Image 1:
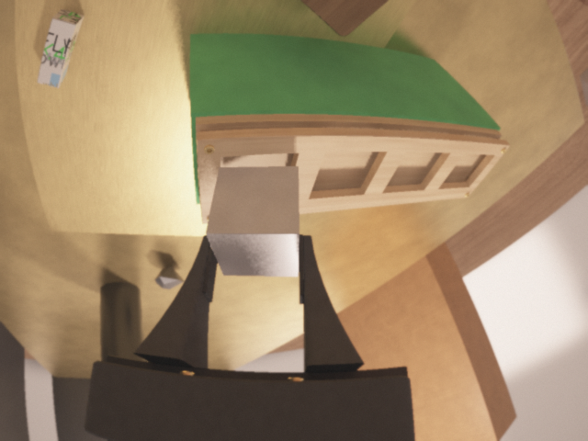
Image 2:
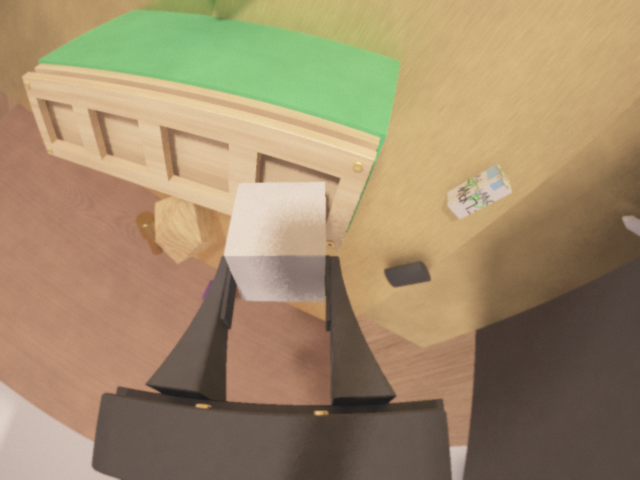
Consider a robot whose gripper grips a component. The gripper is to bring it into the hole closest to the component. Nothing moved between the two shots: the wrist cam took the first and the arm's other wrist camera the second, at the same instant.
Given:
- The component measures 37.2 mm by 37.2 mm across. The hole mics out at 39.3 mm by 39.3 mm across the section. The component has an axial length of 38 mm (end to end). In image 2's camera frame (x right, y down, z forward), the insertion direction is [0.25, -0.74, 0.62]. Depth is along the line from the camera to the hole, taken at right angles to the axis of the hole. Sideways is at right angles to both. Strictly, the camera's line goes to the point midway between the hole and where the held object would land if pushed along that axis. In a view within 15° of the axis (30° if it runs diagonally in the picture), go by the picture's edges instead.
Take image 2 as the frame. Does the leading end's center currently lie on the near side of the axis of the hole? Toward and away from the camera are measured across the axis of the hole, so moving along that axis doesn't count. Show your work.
Image 2: leading end at [284, 210], hole at [292, 195]
Image 1: leading end at [261, 192], hole at [256, 181]
Let g be the gap along the axis, d the offset away from image 2's camera, and s the offset to the right in image 2
s ≈ -0.2 mm
In image 2 it looks 8.2 mm out along the axis: 0.72 g + 0.69 d = 8.2
In image 1 it looks 6.0 mm out along the axis: 0.76 g - 0.58 d - 0.27 s = 6.0
Solving: g = 9.4 mm, d = 2.1 mm
So: No
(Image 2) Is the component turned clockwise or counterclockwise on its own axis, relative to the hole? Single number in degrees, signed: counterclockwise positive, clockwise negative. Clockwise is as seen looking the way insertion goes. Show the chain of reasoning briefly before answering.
Across its leading end, its midline runs from [246, 211] to [324, 210]
Matched to the hole, that would run from [245, 206] to [323, 215]
So it's rolled about 11° counterclockwise
So: +11
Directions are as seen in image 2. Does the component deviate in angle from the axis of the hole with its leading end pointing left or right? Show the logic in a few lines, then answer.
Leading end at [284, 210]
30 mm back along its center line: [280, 265]
If it were straight, that would be at [261, 260]
The difference has a component of 18.7 px right
At about 2.41 px/mm, that's 18.7 / 2.41 = 7.8 mm
Its rear end leans asin(7.8 / 30) = 15° that way, so its leading end points left
So: Left
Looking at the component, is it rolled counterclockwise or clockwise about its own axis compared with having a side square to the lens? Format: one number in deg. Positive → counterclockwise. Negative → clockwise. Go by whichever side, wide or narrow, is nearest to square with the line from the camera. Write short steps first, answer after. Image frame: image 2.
Across its leading end, its midline runs from [246, 211] to [324, 210]
Square to the camera, that would run from [245, 207] to [324, 214]
So it's rolled about 8° counterclockwise
So: +8
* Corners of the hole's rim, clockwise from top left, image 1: [220, 157], [299, 153], [285, 201], [219, 207]
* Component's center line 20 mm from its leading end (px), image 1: [258, 224]
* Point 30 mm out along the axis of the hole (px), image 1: [268, 228]
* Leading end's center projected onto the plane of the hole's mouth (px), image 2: [291, 197]
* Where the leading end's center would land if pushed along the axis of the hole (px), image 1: [258, 179]
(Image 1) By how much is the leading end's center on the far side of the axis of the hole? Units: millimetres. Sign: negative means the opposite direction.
-1.7
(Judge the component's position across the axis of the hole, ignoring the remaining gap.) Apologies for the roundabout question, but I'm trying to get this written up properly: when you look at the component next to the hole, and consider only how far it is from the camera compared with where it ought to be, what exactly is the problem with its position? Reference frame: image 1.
It's too close to the camera
